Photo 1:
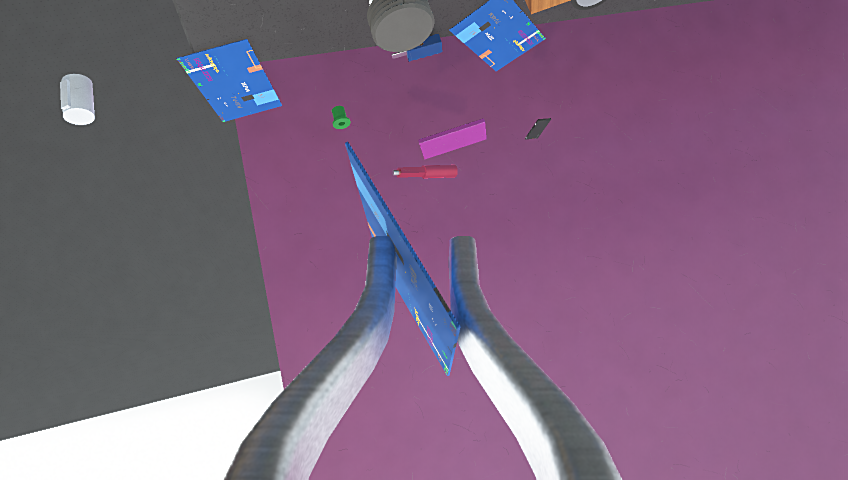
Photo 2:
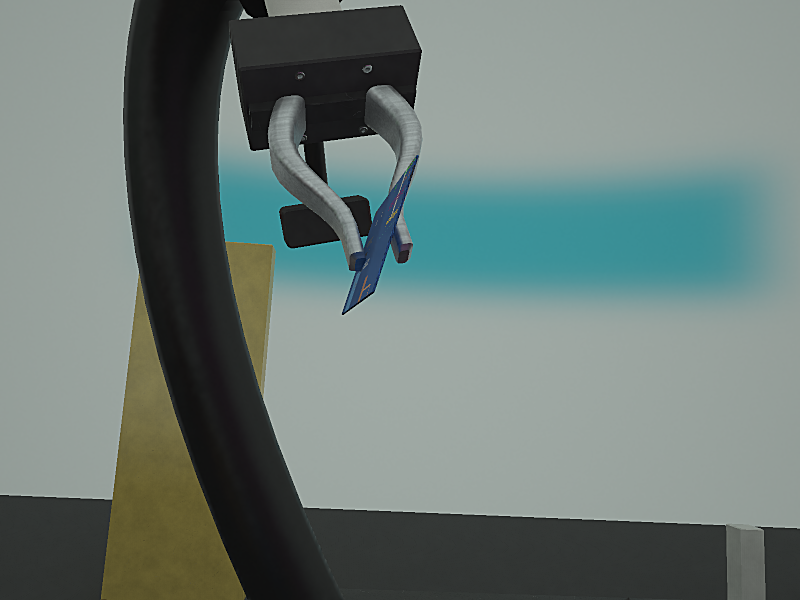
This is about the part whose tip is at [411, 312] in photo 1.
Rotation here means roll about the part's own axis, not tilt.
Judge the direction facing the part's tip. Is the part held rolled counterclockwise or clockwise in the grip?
Clockwise
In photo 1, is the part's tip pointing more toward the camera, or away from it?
Away
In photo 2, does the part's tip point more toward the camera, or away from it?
Toward
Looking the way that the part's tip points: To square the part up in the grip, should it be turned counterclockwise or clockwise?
Clockwise
